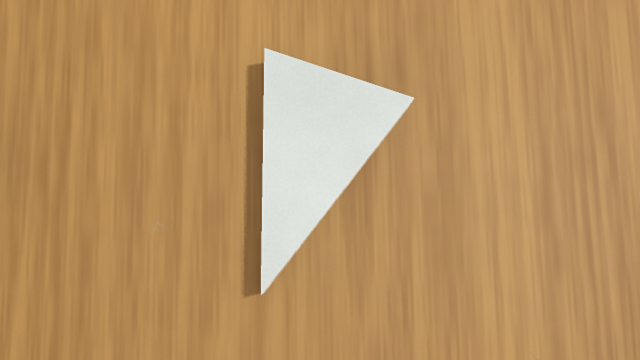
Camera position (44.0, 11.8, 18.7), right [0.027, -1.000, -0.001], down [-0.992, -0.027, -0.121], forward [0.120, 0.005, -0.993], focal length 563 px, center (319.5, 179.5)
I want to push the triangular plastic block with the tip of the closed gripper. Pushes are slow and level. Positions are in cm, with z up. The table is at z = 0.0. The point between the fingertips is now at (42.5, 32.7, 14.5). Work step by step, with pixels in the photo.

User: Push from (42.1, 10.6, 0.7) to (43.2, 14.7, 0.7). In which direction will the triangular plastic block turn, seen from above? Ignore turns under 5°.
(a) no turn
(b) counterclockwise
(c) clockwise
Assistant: Center of mass: (314, 148)
Path: (357, 310) to (229, 272)
Looking along the push, its line passes 4.6 cm left of the center of mass.
Pushing on the left turns it clockwise.
Answer: c
